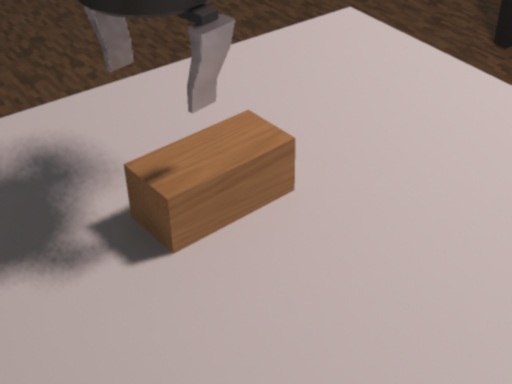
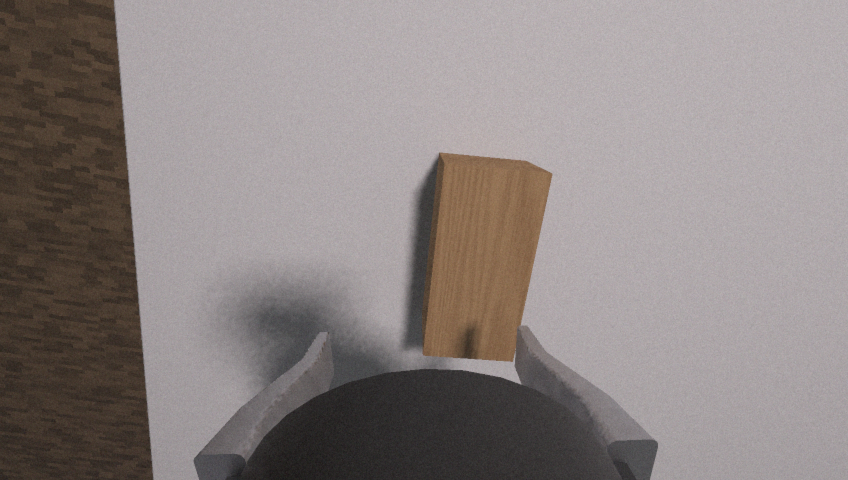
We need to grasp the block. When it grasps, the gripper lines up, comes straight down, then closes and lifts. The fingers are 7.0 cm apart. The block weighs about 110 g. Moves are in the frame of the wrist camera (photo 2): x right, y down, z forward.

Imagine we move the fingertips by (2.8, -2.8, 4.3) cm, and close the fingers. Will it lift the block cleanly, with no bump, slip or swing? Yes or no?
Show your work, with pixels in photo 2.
Open fingertips: (410, 269) and (550, 265)
Their height above the table: 3.2 cm
Way in: clear.
The fingers overlap it by 0.9 cm from their tips.
Width at the pads: 4.8 cm
Once gripped, the pads press on it about 5° from head-on.
Weight: about 110 g
Center of mass: (475, 256), 0.2 cm horizontally from the middle of where it's gripped
The pads can hold that.
Answer: Yes

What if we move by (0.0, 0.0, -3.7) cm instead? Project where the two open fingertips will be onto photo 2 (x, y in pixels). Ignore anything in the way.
(299, 393) and (548, 385)

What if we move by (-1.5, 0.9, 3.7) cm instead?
(320, 348) and (465, 344)
